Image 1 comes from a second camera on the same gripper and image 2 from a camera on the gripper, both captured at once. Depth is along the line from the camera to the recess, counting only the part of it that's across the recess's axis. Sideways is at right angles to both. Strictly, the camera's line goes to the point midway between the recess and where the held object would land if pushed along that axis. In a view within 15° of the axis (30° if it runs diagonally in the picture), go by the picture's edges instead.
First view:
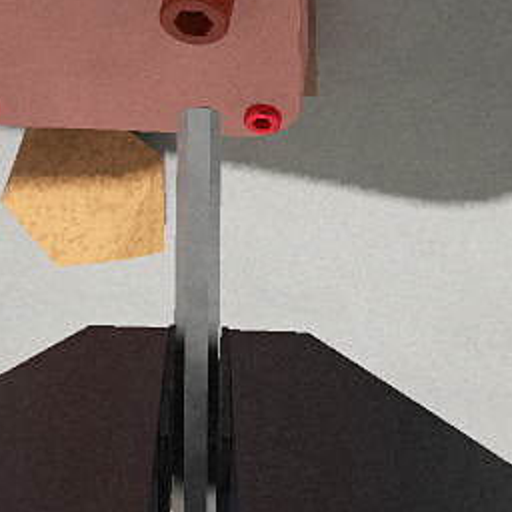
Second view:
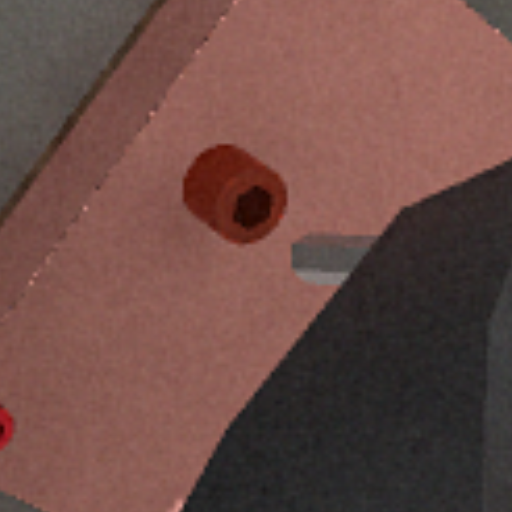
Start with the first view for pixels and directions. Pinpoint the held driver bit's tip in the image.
(199, 111)

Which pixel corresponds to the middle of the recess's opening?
(193, 23)

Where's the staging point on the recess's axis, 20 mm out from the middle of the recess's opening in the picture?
(161, 161)

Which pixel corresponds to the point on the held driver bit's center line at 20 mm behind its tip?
(197, 298)

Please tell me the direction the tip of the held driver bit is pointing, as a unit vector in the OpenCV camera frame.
[0.01, -1.00, 0.03]

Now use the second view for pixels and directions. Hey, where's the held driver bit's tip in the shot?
(306, 257)

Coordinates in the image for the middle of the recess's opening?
(253, 207)

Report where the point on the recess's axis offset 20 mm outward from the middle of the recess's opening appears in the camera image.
(371, 292)

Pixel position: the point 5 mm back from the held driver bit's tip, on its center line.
(343, 260)

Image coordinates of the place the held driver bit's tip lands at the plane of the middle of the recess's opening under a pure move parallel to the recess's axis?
(227, 200)

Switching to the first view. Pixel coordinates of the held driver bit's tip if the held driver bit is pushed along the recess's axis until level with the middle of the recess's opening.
(219, 19)

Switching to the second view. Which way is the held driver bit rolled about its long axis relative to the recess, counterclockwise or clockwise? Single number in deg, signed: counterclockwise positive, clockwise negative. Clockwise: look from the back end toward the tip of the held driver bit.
-7

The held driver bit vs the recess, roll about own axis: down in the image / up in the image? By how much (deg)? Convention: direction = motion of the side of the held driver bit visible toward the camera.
7 deg up

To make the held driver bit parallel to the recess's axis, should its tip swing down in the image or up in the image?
up

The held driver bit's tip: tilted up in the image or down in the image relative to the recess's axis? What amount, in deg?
20 deg down

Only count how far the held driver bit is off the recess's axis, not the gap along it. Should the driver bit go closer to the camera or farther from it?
Farther

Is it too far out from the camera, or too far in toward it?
Too far in toward the camera, 3 mm.

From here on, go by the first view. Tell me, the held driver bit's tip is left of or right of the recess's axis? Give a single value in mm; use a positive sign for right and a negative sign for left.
3

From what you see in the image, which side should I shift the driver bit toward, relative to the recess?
The left
